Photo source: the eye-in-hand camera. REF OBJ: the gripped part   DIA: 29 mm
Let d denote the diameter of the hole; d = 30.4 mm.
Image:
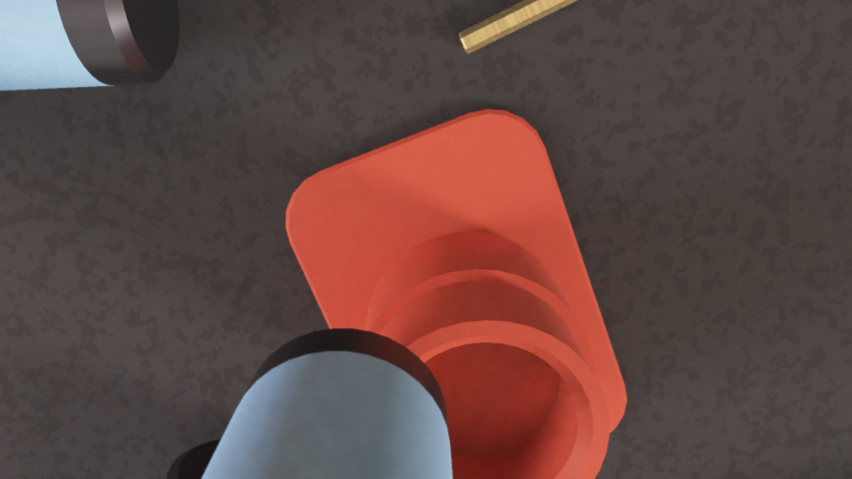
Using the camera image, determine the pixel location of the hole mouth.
(484, 435)
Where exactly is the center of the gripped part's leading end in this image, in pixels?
(346, 414)
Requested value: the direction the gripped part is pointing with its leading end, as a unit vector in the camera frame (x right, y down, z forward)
[-0.01, -0.28, 0.96]
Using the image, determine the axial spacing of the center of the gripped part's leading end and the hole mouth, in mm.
6.6
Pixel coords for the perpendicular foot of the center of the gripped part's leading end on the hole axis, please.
(488, 461)
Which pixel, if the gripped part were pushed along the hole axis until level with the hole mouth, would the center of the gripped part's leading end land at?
(351, 391)
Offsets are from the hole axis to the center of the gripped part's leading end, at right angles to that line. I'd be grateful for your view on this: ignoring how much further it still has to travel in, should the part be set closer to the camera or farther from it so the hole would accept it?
farther
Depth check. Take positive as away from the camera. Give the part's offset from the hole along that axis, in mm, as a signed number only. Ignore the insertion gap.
-7.9
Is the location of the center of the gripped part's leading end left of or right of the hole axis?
Left
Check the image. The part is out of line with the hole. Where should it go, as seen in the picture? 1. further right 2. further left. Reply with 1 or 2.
1
